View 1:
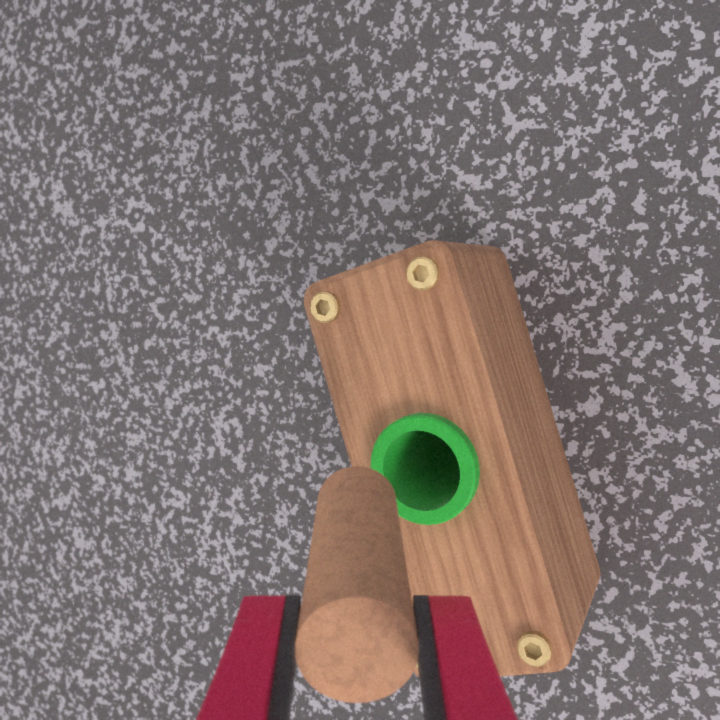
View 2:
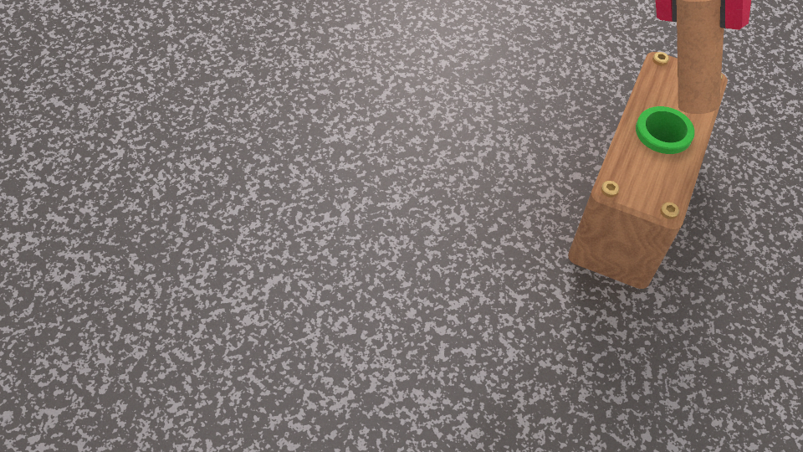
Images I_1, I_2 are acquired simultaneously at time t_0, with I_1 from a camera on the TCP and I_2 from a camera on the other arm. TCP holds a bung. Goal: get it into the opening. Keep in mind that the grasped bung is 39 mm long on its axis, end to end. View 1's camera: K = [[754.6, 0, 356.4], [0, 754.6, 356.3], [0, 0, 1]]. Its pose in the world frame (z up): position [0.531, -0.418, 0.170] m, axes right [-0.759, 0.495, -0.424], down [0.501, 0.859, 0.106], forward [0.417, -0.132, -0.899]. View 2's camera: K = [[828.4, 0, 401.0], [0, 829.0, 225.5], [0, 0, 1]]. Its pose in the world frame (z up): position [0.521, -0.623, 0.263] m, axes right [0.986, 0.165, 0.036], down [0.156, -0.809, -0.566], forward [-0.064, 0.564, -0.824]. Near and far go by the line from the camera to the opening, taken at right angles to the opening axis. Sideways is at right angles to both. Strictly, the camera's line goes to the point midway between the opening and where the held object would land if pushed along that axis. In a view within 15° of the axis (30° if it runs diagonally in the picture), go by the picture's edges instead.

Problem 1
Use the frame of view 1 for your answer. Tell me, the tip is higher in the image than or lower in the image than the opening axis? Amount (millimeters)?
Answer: Lower, 2.8 mm
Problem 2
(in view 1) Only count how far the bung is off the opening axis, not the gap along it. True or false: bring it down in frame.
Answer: False
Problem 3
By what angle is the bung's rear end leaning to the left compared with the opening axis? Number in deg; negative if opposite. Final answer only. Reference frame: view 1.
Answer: -25
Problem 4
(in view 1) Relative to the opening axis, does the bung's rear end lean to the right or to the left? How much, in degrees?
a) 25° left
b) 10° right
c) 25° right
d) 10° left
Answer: c
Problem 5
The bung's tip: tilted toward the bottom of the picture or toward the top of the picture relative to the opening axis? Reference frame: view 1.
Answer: Up
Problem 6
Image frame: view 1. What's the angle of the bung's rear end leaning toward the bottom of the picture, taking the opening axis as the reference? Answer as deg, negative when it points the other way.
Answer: +9
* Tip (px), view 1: [356, 502]
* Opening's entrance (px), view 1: [420, 470]
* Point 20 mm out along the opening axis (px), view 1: [376, 501]
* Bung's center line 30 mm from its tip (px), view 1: [356, 608]
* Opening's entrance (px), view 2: [666, 126]
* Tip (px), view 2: [698, 105]
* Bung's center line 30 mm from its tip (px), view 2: [700, 20]
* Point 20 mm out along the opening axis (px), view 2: [684, 87]
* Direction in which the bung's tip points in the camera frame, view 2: [0.17, 0.84, 0.51]
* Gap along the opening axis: 13.6 mm
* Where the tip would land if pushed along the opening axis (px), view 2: [686, 131]
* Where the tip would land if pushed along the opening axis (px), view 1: [388, 481]
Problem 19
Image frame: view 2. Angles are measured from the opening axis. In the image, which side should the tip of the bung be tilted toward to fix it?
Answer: Left
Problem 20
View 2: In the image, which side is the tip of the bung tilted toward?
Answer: Right
